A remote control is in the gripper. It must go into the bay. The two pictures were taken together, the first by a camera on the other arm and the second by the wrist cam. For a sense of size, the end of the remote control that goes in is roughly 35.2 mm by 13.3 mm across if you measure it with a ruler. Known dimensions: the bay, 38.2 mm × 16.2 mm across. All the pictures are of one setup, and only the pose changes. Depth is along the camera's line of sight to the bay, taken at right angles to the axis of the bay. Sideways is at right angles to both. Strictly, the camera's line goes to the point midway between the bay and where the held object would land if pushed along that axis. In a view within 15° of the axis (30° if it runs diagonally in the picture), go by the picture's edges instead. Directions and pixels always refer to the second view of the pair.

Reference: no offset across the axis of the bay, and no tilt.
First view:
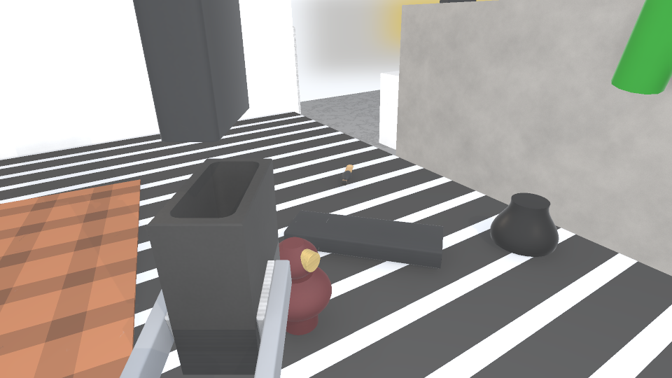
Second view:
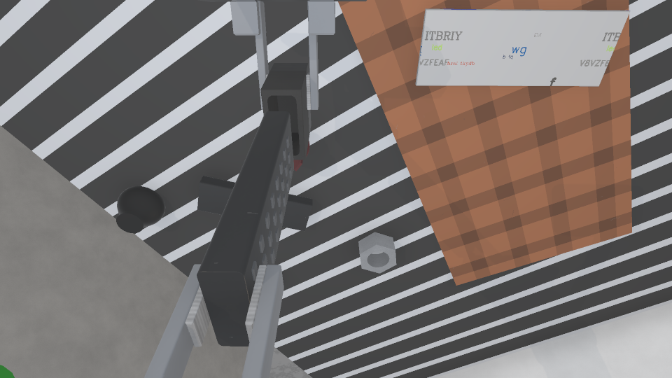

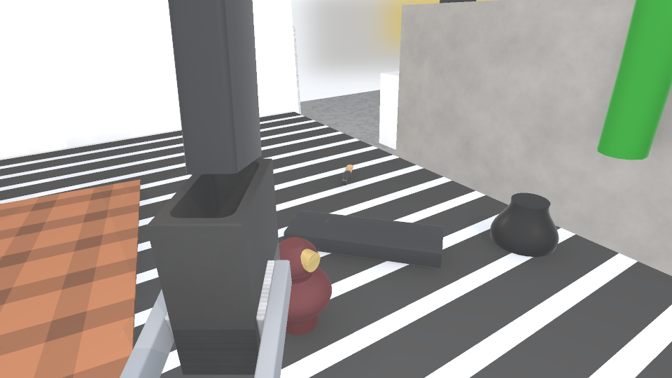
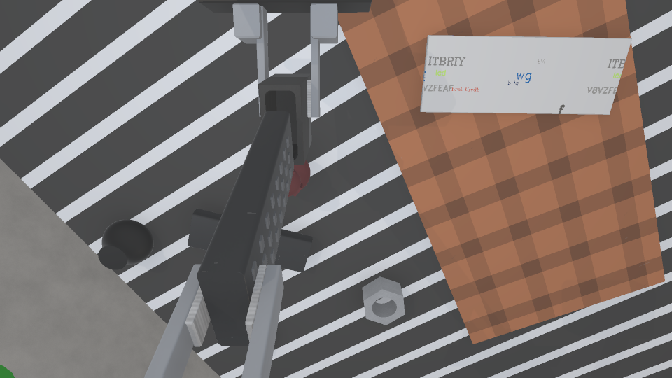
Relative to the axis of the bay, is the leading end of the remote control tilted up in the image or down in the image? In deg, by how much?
12° up
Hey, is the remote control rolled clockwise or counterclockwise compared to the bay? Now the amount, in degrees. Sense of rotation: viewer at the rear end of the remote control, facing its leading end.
0°
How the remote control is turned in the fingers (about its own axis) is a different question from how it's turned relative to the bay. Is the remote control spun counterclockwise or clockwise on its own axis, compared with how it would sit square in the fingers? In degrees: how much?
0°
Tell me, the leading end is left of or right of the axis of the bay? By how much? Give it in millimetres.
1 mm left

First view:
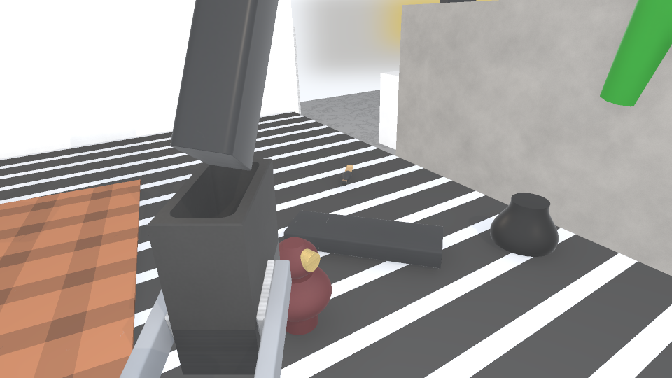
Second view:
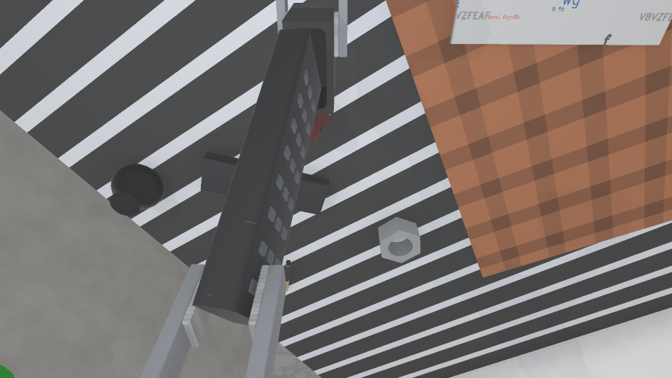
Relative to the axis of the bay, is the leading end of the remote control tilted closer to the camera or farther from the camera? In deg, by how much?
30° closer
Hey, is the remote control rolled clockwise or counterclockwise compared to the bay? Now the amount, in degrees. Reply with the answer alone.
4° counterclockwise
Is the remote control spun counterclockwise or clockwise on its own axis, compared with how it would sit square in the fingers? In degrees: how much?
6° counterclockwise
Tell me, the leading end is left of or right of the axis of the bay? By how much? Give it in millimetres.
4 mm left

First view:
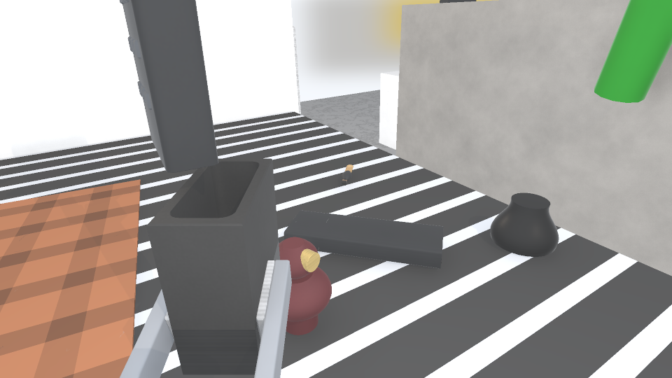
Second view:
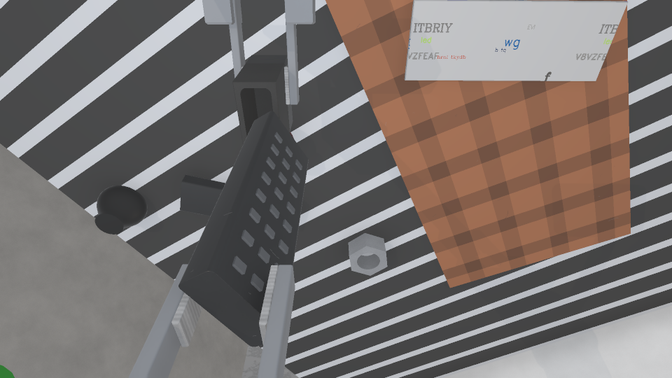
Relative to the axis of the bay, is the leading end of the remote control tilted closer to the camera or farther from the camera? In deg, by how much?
0°
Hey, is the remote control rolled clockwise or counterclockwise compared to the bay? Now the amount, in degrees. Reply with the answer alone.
30° counterclockwise
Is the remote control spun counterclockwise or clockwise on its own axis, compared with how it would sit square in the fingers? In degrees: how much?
30° counterclockwise
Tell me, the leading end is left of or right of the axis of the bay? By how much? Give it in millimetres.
15 mm right

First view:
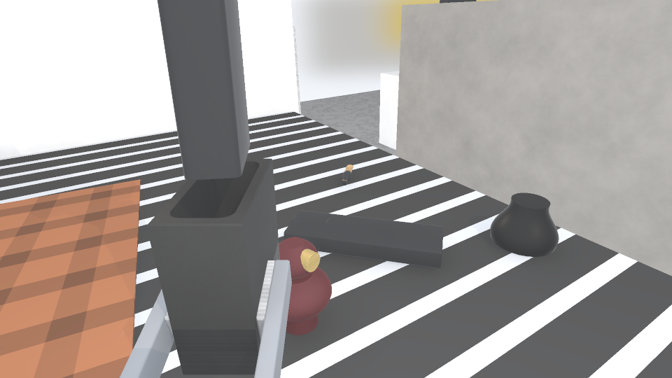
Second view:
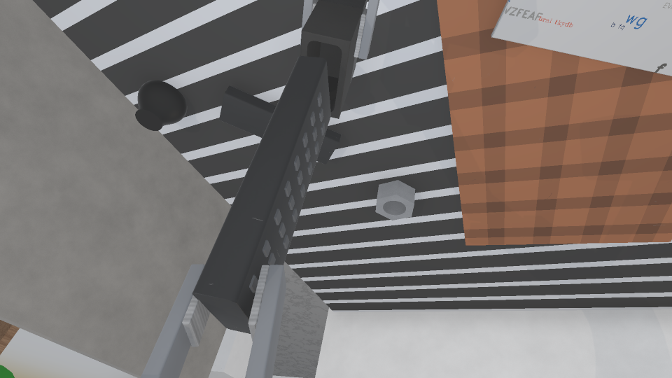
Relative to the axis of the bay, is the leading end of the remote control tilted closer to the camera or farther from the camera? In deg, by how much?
4° closer
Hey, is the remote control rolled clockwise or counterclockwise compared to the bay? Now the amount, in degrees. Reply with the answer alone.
9° counterclockwise
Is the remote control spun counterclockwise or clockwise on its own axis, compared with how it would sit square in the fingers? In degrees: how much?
2° counterclockwise
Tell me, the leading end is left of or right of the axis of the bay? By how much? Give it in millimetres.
1 mm left

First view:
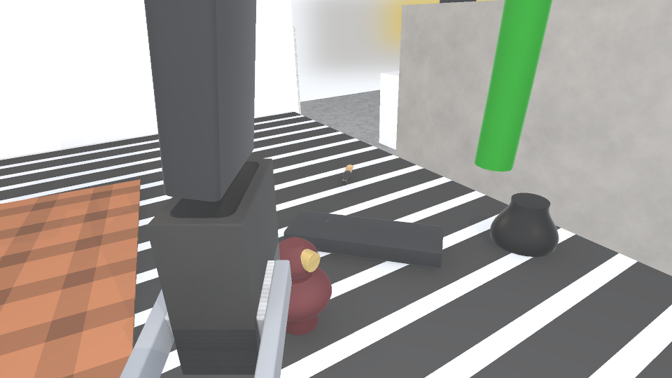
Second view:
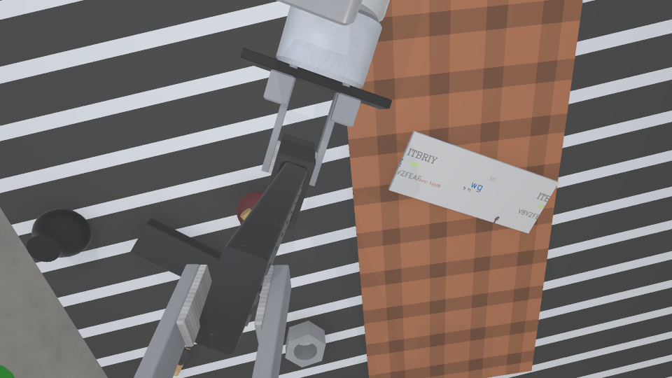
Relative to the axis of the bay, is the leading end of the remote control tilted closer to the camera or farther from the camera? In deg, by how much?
4° farther
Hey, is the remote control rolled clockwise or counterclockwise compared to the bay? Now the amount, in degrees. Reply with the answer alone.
3° clockwise
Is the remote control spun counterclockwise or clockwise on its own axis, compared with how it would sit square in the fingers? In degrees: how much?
22° clockwise
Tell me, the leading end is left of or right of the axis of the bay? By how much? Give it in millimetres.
0 mm
